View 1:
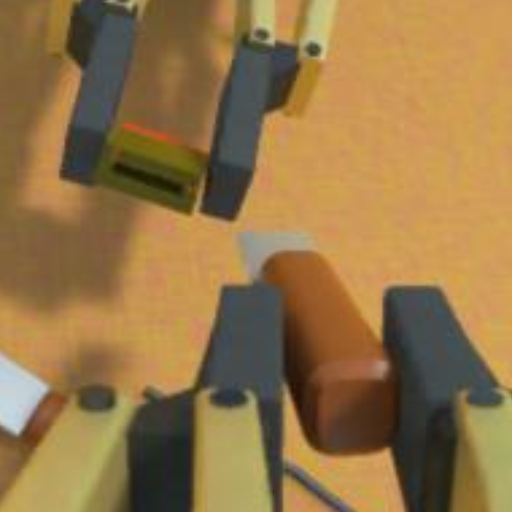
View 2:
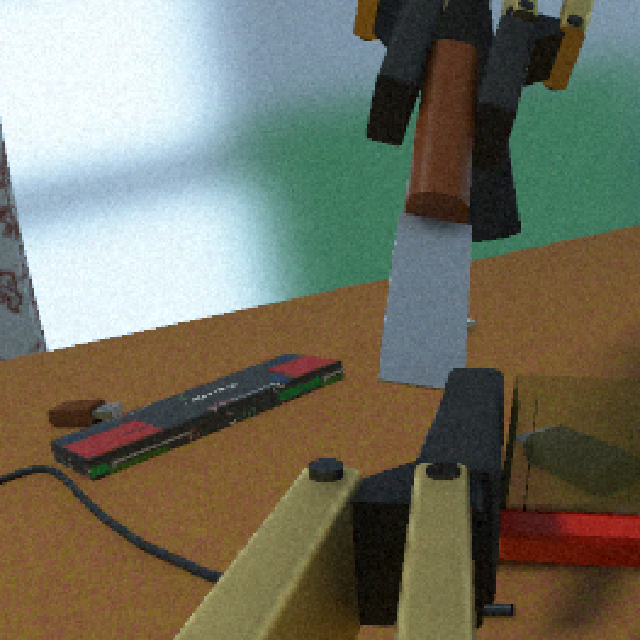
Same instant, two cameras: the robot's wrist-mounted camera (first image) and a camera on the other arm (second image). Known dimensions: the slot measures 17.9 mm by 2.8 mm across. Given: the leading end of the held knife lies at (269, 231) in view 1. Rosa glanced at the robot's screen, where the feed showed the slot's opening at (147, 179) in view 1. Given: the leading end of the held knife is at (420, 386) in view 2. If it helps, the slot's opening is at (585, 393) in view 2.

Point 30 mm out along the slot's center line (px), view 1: (129, 207)
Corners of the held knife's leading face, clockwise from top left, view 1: (235, 230), (304, 229), (304, 233), (235, 233)
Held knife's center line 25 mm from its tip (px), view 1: (282, 258)
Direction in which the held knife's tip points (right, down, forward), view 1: [-0.13, -0.14, 0.98]
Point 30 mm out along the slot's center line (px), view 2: (593, 276)
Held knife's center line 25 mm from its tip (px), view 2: (429, 287)
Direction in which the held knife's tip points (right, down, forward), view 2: [0.00, 0.74, -0.67]
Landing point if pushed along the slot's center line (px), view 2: (419, 391)
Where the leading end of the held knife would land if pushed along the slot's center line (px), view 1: (269, 230)

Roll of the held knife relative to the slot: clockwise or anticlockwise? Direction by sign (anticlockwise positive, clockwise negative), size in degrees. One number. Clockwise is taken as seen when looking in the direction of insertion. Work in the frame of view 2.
18

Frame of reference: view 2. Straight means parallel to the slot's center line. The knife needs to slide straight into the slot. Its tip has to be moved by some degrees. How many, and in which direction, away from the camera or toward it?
2 degrees, toward the camera.

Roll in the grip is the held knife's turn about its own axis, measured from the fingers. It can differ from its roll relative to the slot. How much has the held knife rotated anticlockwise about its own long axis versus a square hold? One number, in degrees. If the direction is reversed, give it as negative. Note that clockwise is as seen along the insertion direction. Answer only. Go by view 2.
0

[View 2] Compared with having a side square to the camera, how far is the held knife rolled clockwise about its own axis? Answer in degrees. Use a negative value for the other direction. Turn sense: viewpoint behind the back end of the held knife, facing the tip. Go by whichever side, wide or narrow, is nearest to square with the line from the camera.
-7

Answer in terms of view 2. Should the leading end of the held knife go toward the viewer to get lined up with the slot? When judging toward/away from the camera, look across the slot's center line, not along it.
Yes

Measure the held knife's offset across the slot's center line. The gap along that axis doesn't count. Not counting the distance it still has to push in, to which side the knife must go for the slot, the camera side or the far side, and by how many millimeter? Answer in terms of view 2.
To the camera side, 7 mm.

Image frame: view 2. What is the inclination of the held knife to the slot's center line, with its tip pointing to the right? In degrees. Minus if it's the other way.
6

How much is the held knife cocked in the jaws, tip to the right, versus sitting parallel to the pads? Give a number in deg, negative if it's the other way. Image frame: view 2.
6

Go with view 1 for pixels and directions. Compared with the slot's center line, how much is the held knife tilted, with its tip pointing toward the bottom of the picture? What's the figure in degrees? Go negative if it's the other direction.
1

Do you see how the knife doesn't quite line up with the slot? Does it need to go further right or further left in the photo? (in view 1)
It needs to go further left.

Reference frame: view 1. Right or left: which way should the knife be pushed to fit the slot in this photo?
It should be pushed to the left.
